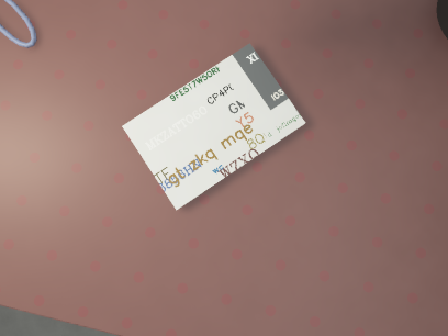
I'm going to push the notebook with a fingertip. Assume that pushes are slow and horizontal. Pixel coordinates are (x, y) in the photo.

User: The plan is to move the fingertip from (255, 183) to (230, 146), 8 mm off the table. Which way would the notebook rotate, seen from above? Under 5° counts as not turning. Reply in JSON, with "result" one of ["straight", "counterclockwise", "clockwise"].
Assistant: {"result": "straight"}
